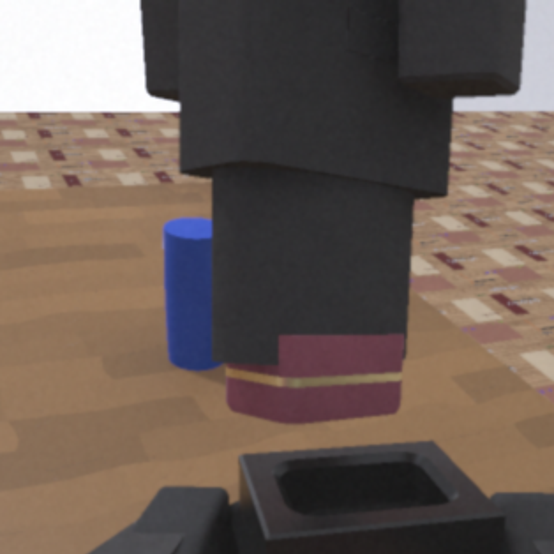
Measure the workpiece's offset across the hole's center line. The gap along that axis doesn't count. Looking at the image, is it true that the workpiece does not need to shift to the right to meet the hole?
No
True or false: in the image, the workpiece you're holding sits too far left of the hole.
True
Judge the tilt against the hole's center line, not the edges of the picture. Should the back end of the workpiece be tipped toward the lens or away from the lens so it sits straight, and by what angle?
Toward the lens, 11°
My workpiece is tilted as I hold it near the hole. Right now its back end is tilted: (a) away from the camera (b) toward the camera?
a
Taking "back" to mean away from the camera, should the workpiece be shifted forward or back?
back
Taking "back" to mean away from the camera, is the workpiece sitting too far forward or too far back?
too far forward
